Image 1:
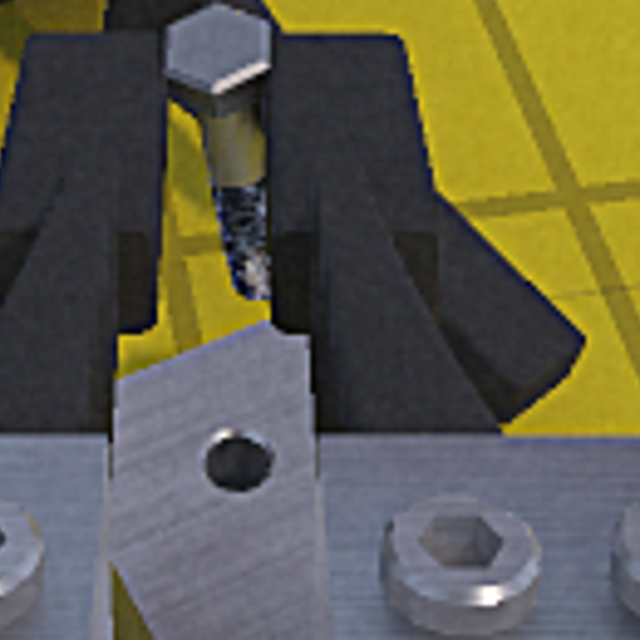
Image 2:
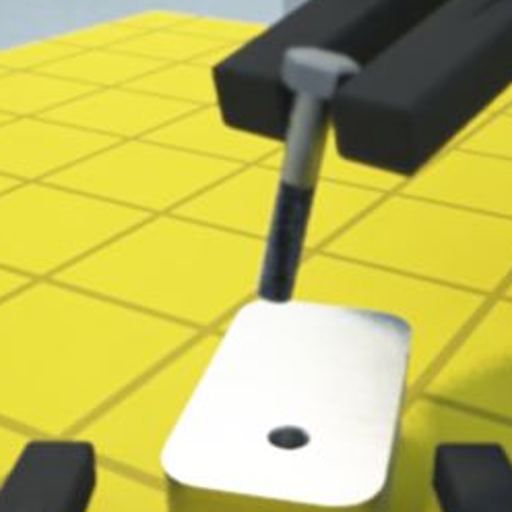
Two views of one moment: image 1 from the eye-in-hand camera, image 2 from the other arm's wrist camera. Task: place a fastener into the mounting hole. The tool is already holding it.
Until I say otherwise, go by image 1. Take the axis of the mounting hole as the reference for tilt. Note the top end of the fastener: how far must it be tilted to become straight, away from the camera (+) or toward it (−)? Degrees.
8°
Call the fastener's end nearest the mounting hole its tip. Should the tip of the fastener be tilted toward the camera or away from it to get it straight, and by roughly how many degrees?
Toward the camera, 8°
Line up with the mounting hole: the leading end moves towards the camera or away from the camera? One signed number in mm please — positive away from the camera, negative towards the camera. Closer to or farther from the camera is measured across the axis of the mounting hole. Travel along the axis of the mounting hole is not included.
-1.7
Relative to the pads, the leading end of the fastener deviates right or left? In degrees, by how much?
right, 7 degrees
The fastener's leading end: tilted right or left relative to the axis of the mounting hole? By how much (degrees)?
right, 7 degrees
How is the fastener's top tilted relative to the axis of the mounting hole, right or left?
left
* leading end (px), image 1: (259, 277)
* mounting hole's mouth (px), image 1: (236, 459)
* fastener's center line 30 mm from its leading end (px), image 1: (215, 45)
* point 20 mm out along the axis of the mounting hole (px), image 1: (239, 314)
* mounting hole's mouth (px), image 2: (288, 437)
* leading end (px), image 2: (273, 296)
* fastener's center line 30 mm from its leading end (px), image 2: (324, 60)
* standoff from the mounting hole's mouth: 22.7 mm
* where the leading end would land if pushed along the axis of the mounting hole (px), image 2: (272, 437)
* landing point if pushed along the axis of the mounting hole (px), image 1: (254, 444)
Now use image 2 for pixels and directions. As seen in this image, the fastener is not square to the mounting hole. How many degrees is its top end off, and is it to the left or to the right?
11 degrees, to the right
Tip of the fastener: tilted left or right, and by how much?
Left by 11°
